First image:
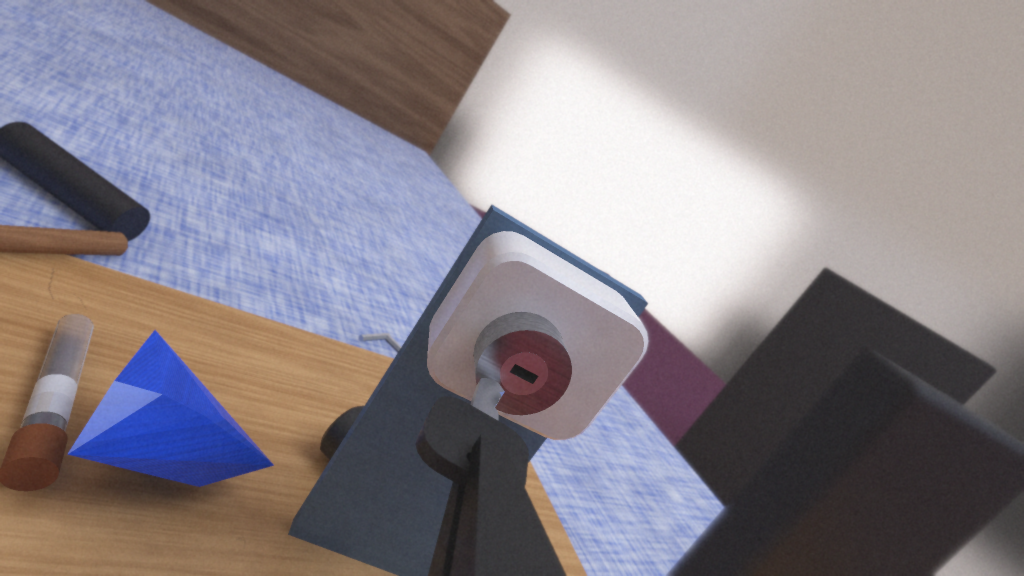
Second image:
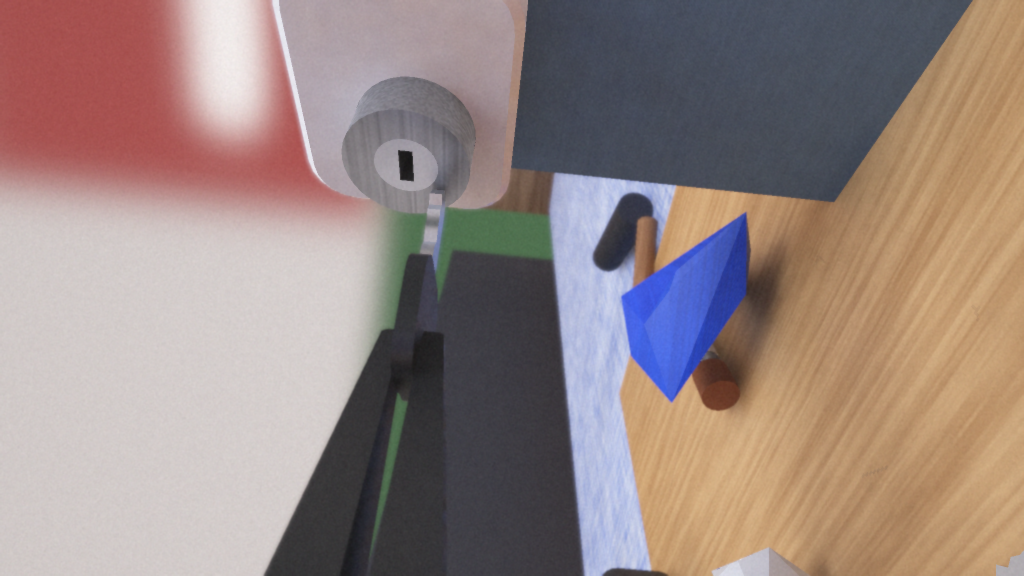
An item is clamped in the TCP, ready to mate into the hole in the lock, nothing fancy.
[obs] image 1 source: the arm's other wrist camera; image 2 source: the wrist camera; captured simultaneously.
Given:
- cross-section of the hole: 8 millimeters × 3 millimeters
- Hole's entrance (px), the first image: (524, 374)
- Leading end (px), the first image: (492, 384)
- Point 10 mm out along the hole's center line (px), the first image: (528, 393)
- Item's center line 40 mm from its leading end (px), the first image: (470, 464)
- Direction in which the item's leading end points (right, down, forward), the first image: [0.08, -0.26, 0.96]
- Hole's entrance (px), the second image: (406, 166)
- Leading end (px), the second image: (439, 193)
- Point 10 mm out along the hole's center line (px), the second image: (397, 197)
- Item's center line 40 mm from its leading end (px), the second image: (411, 363)
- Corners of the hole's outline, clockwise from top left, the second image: (397, 149), (412, 151), (414, 181), (400, 179)
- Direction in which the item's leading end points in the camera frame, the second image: [0.07, -0.88, 0.47]
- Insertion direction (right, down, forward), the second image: [0.06, -0.76, 0.64]
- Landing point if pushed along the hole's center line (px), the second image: (439, 191)
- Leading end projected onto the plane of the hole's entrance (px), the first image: (492, 383)
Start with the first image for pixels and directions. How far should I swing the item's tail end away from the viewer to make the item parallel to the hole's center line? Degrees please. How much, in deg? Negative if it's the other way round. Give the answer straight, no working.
+8
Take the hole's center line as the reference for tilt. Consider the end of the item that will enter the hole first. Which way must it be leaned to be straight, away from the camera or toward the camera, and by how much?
Toward the camera, 8°
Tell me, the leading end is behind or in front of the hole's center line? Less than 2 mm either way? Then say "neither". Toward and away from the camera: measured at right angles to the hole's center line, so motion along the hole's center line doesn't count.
neither
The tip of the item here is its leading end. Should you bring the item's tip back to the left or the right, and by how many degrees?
The left, 9°
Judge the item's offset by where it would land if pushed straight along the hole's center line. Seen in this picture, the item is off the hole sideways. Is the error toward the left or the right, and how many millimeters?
Toward the left, 9.3 mm
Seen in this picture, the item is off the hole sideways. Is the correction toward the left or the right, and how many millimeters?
Toward the right, 9.3 mm
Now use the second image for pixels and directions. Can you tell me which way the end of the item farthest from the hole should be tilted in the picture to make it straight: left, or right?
Left
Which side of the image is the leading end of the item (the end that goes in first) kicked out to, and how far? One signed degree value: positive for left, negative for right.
3°
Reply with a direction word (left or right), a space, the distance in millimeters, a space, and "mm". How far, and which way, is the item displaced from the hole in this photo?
right 8.1 mm
